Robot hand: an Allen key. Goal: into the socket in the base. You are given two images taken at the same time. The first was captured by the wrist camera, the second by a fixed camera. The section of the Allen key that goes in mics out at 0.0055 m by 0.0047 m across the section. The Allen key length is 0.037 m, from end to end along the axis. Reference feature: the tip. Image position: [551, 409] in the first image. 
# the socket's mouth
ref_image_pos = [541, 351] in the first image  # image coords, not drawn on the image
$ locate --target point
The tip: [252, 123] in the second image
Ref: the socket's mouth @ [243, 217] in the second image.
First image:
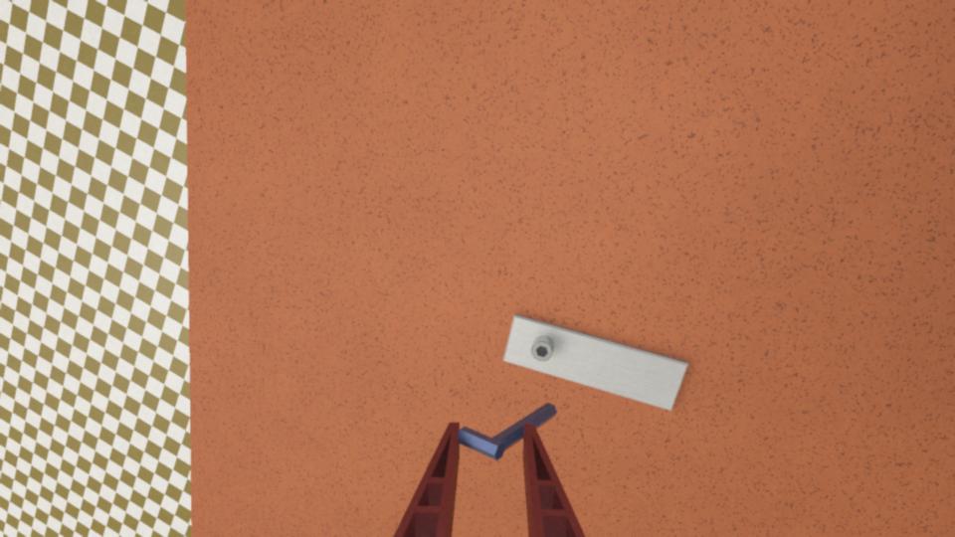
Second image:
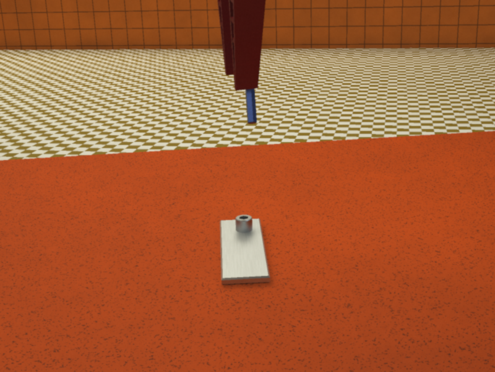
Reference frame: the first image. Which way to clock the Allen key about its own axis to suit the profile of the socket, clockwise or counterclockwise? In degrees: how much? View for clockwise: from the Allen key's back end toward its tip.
11° clockwise

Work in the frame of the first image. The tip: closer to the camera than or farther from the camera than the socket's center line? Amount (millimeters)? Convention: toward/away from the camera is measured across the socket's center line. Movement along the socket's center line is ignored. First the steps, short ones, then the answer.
The first image: tip at [551, 409], socket at [541, 351]
The second image: tip at [252, 123], socket at [243, 217]
Let g be the gap along the axis, d the offset away from the first image's camera, and s the offset to the right in the first image
s ≈ 9.0 mm
In the first image it looks 18.2 mm out along the axis: 0.41 g + 0.91 d - 0.04 s = 18.2
In the second image it looks 51.9 mm out along the axis: 0.93 g - 0.02 d - 0.36 s = 51.9
Solving: g = 59.2 mm, d = -6.3 mm
So: 6.3 mm closer

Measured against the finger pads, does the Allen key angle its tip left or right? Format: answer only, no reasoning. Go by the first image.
Right

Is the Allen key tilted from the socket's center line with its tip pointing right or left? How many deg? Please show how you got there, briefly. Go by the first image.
Tip at [551, 409]
30 mm back along its center line: [500, 443]
If it were straight, that would be at [540, 460]
The difference has a component of 43.2 px left
At about 3.39 px/mm, that's 43.2 / 3.39 = 12.7 mm
Its back end leans asin(12.7 / 30) = 25° that way, so its tip points right
So: 25° right
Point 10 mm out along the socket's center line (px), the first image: [539, 360]
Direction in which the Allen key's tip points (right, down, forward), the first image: [0.62, -0.13, 0.77]
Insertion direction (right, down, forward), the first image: [0.23, -0.25, 0.94]
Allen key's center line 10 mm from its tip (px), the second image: [251, 105]
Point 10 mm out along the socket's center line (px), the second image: [243, 201]
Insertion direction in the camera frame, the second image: [0.03, 0.95, 0.32]
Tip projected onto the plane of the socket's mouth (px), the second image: [255, 222]
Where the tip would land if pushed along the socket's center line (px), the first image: [564, 344]
